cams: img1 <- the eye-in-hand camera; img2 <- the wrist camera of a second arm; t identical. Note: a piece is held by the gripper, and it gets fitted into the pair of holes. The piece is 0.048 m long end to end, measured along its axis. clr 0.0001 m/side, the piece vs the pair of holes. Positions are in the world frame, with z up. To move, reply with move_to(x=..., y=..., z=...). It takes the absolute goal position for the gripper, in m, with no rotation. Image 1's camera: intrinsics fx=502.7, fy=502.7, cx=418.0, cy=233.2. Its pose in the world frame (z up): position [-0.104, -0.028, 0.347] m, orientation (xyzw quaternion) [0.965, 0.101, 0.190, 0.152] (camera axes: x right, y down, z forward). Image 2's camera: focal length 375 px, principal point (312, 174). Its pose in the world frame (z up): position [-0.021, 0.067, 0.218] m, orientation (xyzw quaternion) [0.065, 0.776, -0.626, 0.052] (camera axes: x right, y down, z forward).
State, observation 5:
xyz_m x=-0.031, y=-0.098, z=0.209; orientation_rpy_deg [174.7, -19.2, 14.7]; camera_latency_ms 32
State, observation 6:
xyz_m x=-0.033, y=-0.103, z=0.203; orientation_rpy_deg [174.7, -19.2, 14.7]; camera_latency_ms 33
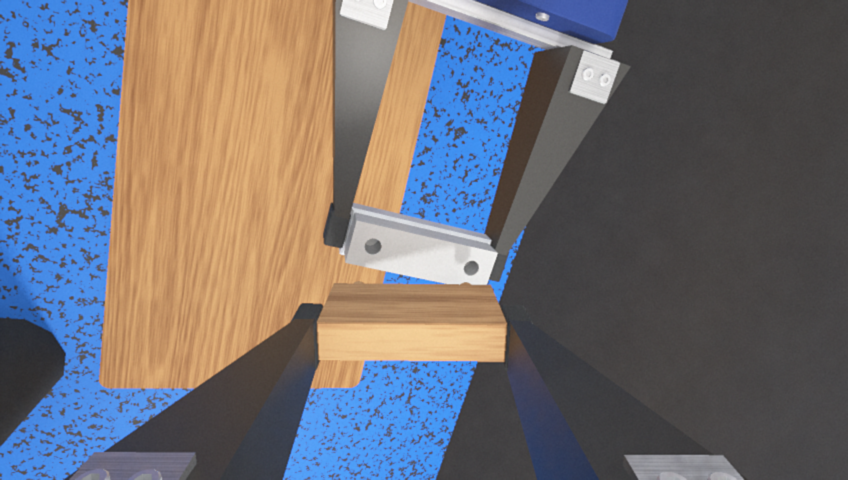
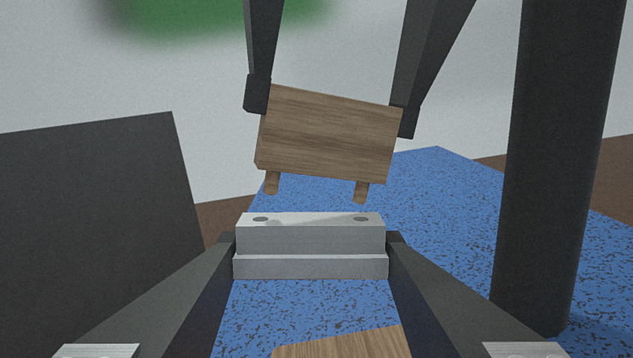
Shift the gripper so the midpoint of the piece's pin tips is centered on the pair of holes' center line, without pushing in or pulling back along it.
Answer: move_to(x=-0.030, y=-0.091, z=0.203)

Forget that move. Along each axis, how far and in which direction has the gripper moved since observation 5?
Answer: x=-0.002, y=-0.005, z=-0.006

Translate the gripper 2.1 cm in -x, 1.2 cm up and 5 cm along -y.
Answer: move_to(x=-0.054, y=-0.153, z=0.215)
